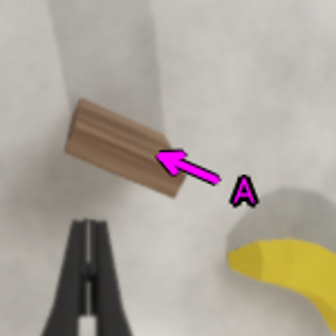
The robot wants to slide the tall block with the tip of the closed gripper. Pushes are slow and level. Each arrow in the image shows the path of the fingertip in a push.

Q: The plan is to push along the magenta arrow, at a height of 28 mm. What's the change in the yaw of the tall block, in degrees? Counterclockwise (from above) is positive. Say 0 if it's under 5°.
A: 0
